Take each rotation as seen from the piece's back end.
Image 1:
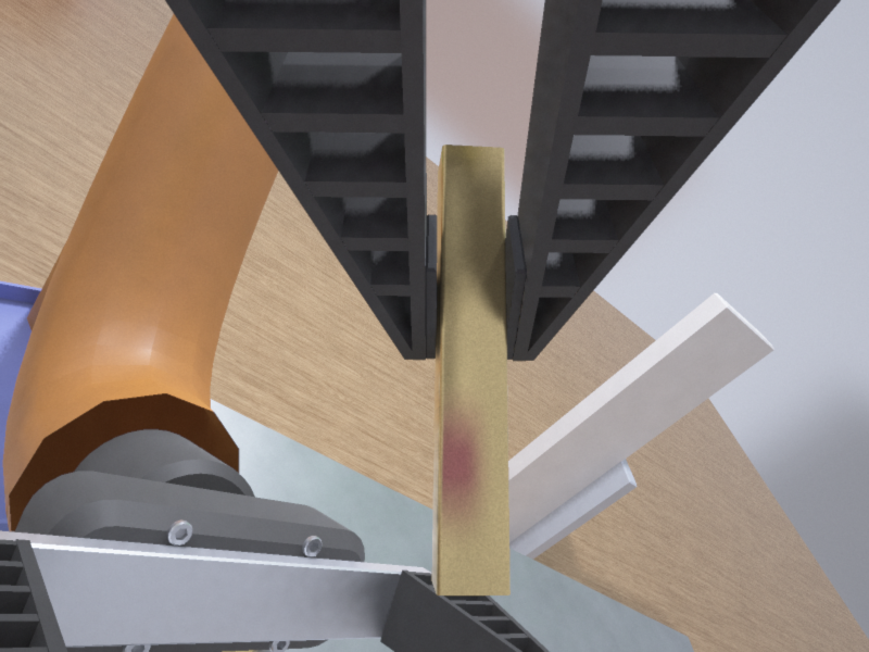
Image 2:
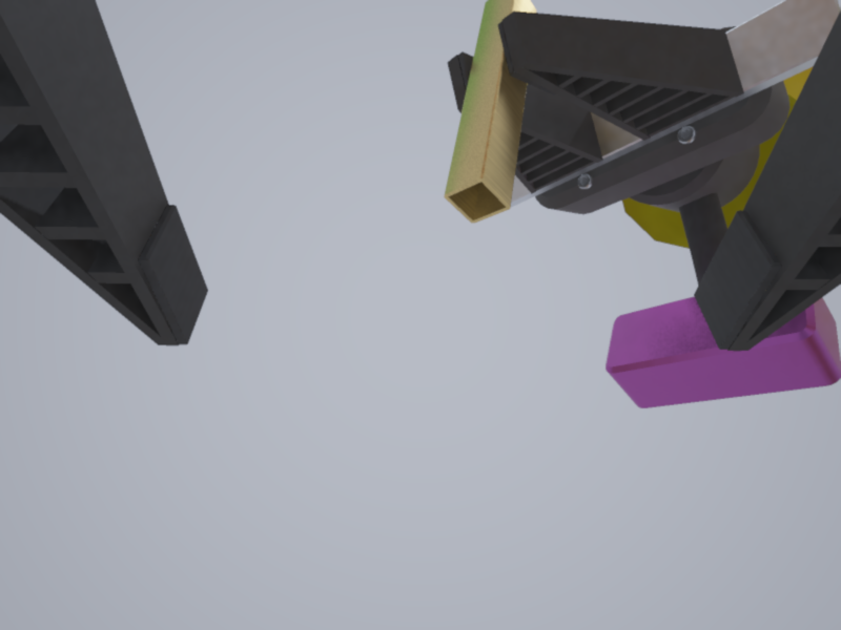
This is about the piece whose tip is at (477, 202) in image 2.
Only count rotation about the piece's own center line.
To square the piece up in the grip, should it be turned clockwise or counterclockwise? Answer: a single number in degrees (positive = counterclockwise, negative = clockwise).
-4.1
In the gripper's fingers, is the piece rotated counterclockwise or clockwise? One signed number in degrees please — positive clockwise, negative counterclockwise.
-4.1
